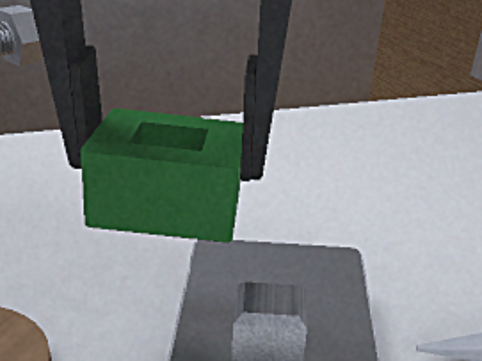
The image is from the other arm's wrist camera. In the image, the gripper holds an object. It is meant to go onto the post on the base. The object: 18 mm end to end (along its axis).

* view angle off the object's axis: 67°

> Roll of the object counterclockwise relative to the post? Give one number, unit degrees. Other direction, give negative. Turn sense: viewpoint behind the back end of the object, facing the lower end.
0
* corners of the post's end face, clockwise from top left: (245, 281), (298, 285), (298, 316), (243, 312)
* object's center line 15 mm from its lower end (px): (169, 149)
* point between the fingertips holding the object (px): (170, 163)
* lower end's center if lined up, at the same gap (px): (273, 275)

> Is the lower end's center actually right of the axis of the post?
no
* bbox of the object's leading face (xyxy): [82, 174, 240, 244]
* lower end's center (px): (168, 206)
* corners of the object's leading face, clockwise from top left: (114, 174), (240, 188), (232, 244), (82, 227)

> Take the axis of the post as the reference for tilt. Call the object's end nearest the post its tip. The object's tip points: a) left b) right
a

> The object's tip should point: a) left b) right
b
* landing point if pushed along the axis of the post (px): (168, 227)

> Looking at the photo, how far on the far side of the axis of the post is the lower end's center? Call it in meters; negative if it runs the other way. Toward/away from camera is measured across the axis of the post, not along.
+0.0323

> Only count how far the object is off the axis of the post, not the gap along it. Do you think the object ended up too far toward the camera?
No

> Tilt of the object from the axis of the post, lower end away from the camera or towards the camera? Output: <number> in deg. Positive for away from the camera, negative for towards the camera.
-3

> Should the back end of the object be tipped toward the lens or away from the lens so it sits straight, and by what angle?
Toward the lens, 3°

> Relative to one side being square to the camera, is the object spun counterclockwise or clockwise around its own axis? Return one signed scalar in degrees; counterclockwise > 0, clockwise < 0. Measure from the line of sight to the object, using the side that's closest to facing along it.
-8
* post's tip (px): (271, 298)
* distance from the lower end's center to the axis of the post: 0.0414 m
